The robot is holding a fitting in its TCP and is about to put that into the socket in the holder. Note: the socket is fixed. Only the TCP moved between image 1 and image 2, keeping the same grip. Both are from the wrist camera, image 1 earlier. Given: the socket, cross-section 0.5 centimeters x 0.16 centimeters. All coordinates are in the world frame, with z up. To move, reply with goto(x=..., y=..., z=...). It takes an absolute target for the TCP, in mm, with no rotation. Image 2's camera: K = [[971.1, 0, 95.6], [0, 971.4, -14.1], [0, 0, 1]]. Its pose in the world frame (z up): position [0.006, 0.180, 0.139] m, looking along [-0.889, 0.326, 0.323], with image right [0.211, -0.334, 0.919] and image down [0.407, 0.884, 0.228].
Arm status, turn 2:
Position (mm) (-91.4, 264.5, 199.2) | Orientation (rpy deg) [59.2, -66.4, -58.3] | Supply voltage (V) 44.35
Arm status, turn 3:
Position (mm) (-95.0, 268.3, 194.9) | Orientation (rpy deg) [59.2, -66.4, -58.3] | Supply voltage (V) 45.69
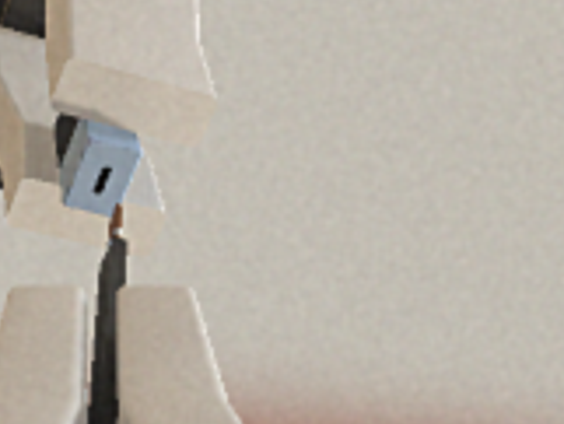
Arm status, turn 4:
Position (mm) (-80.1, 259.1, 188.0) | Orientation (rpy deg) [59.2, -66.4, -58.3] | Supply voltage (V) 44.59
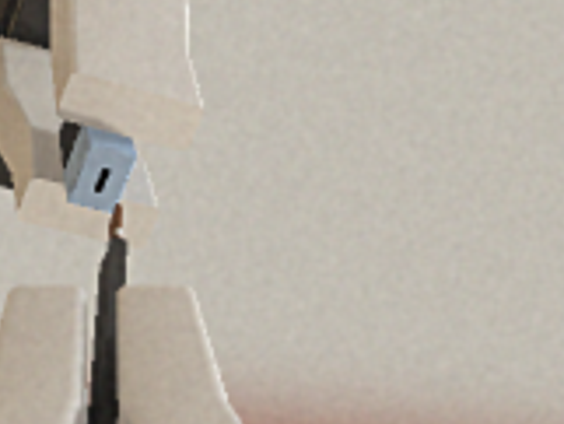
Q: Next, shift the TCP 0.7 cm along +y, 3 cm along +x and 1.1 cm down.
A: goto(x=-50.1, y=266.1, z=177.0)
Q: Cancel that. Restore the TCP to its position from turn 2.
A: goto(x=-91.4, y=264.5, z=199.2)
